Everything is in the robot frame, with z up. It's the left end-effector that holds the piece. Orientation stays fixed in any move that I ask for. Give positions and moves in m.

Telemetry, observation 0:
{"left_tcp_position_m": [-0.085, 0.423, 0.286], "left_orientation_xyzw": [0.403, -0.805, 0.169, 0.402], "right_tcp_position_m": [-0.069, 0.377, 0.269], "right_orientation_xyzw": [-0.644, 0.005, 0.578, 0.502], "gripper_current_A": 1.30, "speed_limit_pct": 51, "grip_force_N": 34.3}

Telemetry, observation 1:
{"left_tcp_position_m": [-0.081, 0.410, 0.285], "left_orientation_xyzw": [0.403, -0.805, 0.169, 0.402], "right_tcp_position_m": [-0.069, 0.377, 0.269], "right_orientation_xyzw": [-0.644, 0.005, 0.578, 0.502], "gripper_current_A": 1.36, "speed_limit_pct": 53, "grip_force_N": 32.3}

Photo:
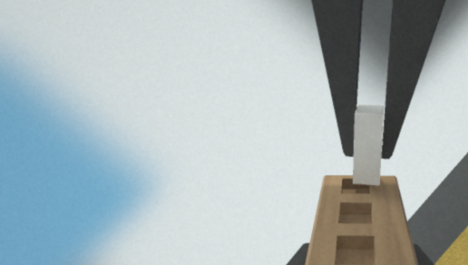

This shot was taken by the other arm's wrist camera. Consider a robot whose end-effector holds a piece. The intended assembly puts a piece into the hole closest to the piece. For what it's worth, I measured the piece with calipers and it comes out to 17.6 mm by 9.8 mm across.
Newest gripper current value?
1.36 A

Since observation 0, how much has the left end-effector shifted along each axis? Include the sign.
[0.004, -0.013, -0.001]

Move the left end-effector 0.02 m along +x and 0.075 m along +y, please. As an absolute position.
[-0.061, 0.485, 0.285]
